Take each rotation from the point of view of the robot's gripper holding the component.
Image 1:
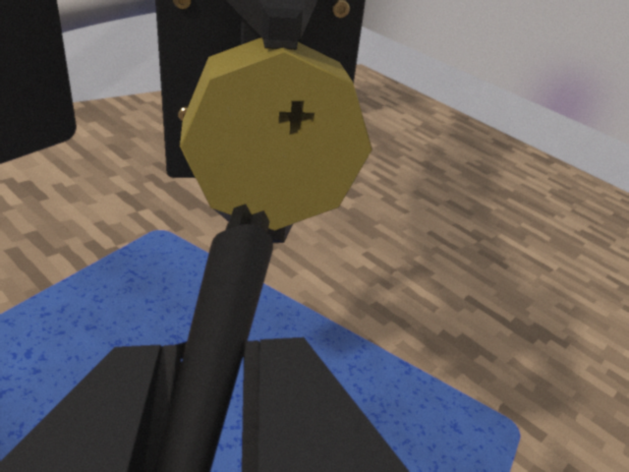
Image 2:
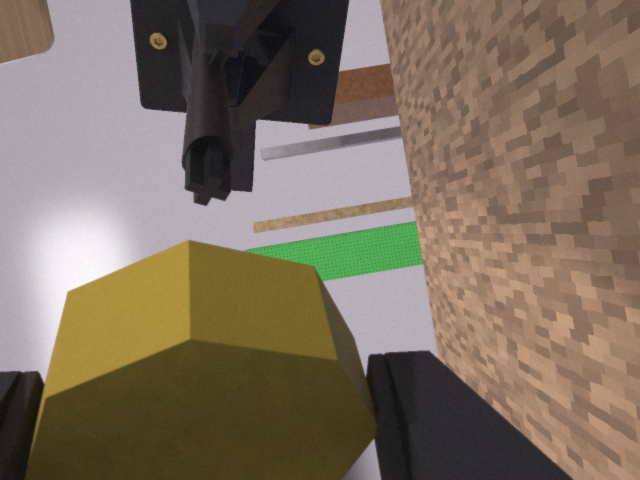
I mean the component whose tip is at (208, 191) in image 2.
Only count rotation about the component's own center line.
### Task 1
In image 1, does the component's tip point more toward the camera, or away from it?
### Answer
Away
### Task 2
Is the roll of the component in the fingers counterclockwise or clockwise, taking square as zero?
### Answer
Counterclockwise
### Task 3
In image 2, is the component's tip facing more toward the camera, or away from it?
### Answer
Toward
